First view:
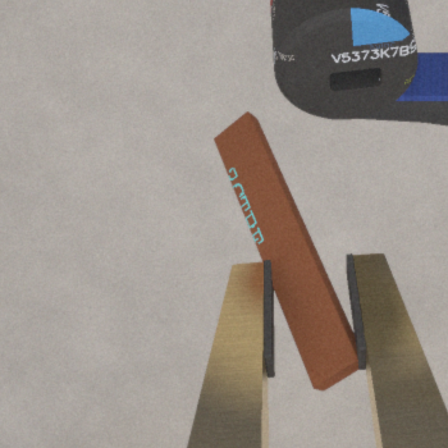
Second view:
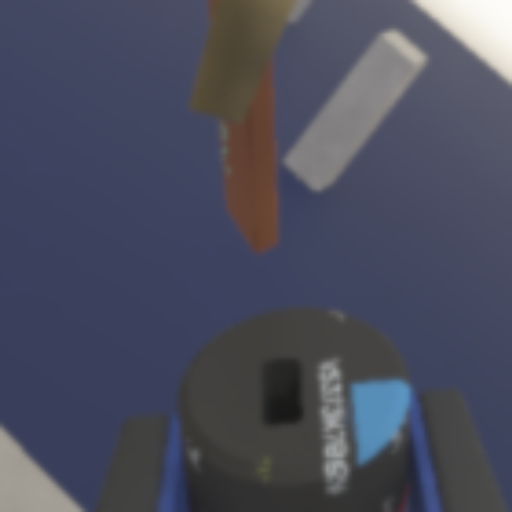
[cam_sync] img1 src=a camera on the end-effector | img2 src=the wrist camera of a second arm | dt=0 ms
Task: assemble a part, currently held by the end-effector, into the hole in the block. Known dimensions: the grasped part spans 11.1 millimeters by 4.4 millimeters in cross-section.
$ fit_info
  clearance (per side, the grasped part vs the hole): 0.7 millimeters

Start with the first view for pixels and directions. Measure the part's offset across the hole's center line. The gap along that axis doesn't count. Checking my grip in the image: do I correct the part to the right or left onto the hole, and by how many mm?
Right, 29.4 mm
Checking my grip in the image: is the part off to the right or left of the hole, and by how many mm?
Left, 29.4 mm
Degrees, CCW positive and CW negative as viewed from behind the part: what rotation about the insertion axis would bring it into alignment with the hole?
-27°
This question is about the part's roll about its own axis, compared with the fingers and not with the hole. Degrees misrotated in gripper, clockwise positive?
-31°
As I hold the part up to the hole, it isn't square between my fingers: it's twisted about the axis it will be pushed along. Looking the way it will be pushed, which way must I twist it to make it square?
Clockwise
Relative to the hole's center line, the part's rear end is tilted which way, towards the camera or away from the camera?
Towards
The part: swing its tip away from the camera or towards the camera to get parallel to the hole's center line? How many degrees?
Towards, 2°
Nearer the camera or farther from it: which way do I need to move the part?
Nearer the camera.
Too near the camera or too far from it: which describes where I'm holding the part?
Too far from it.
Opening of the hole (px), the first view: (355, 79)
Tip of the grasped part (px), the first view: (235, 129)
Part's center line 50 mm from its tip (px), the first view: (308, 299)
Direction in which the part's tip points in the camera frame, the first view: [-0.37, -0.82, 0.44]
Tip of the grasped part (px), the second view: (252, 225)
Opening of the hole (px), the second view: (281, 390)
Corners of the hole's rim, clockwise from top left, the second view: (261, 360), (300, 357), (303, 422), (260, 426)
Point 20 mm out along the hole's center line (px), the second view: (276, 282)
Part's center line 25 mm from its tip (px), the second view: (246, 125)
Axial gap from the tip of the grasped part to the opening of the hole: 7.3 mm
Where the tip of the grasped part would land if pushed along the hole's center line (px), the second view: (254, 259)
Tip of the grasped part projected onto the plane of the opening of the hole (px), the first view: (235, 106)
